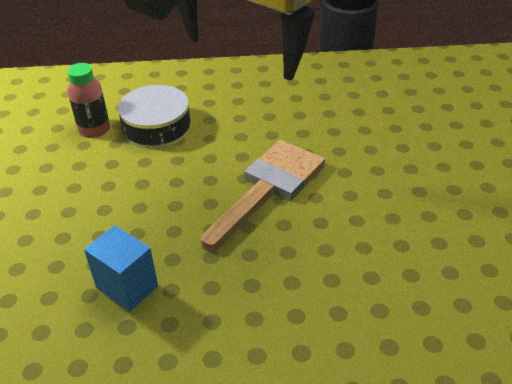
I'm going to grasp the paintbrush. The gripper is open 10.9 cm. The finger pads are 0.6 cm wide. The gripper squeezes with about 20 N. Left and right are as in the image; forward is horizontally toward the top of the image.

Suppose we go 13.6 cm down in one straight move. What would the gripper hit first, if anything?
Nothing
